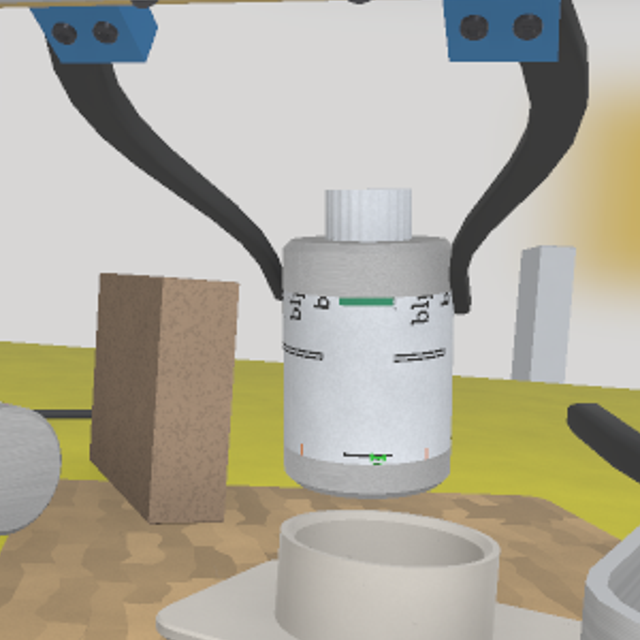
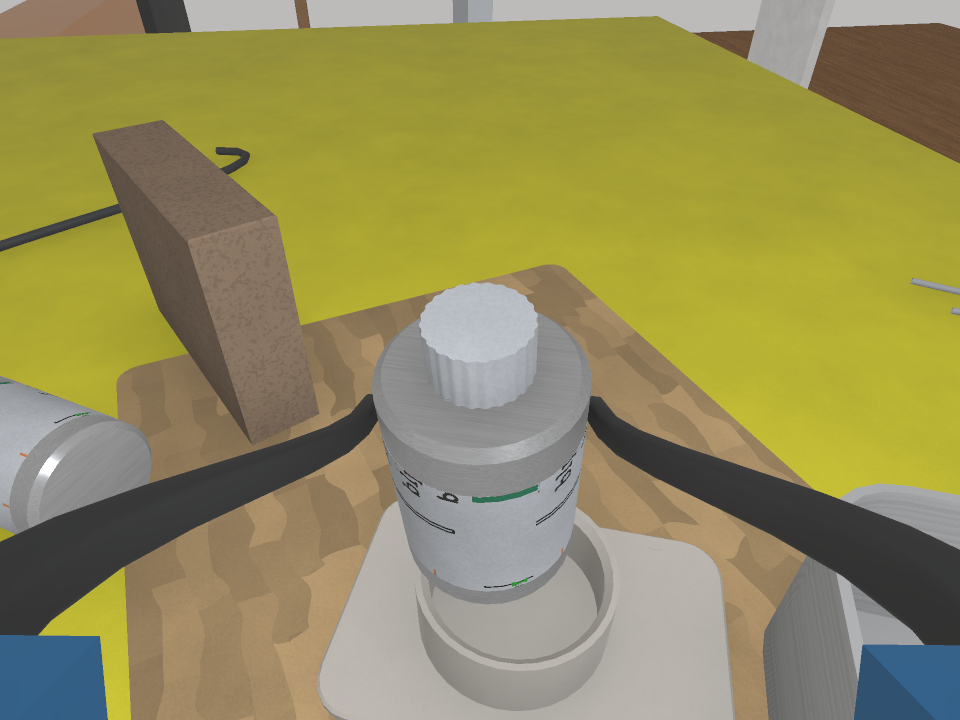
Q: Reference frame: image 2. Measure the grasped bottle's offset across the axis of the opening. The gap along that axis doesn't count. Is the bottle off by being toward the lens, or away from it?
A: Away from the lens, 2.2 mm.

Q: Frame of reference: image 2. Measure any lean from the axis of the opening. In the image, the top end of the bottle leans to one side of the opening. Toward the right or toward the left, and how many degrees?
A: Toward the left, 2°

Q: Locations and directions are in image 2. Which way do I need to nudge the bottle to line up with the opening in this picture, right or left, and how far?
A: Right, 7.6 mm

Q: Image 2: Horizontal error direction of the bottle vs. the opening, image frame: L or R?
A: L

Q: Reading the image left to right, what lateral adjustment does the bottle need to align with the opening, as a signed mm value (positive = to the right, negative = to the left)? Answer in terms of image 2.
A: +7.6 mm

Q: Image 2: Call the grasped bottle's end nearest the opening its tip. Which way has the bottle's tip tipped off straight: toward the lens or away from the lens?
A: Away from the lens, by 7°.
